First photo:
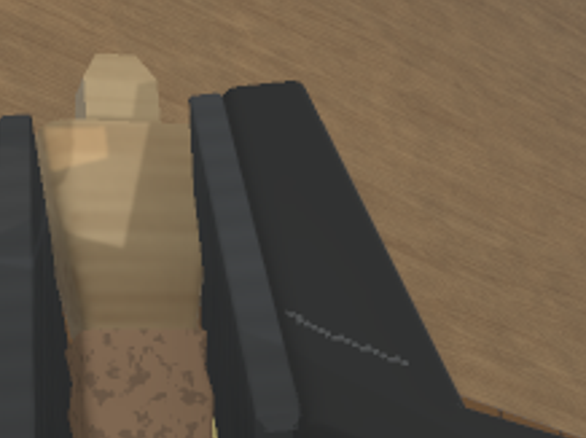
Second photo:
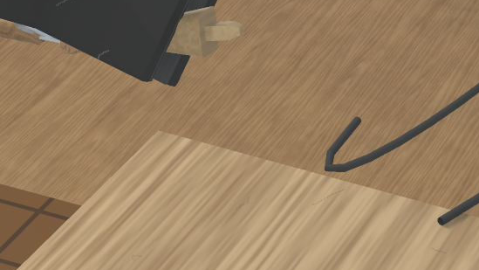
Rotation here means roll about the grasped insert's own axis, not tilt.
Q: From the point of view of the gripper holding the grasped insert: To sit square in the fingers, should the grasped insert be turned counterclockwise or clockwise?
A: Counterclockwise

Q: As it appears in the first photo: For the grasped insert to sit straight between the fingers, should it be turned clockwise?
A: No
